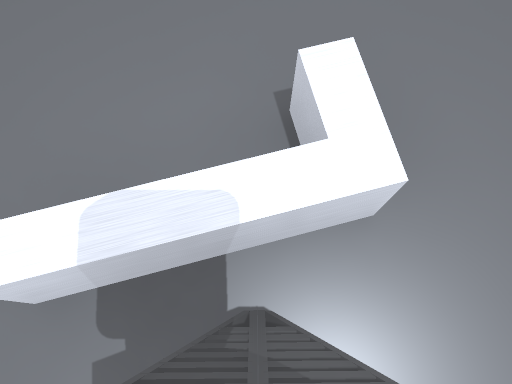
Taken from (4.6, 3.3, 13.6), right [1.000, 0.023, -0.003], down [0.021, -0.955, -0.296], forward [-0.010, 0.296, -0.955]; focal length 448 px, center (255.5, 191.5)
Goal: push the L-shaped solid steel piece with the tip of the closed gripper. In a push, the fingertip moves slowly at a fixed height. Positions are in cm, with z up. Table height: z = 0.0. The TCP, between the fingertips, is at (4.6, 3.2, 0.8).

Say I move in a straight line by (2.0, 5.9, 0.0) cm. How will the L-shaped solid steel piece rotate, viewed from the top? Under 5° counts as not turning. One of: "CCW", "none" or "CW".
CCW

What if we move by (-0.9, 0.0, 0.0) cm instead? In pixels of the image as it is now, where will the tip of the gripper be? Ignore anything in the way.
(225, 334)

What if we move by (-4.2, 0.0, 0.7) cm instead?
(94, 331)

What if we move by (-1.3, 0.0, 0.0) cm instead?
(210, 334)
